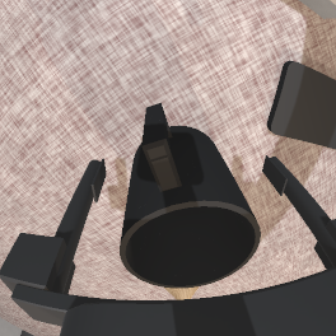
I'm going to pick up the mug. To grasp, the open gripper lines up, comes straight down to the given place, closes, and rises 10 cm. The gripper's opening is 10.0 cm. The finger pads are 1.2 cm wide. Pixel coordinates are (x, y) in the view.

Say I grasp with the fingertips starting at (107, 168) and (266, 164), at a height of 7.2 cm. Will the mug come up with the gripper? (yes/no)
yes
